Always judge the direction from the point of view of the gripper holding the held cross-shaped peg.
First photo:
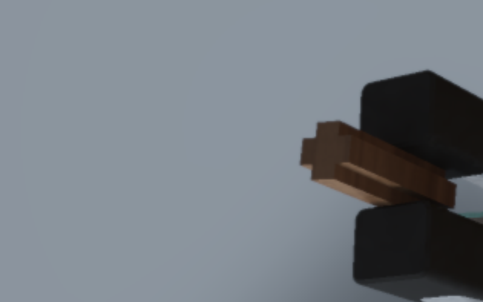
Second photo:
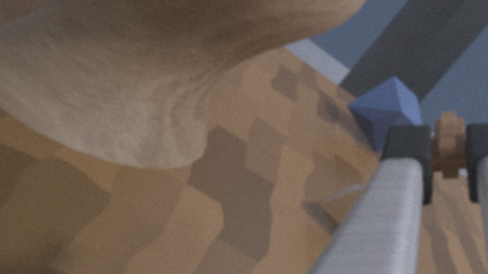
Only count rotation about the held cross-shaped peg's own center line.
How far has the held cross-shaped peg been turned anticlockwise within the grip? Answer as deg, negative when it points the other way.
+5
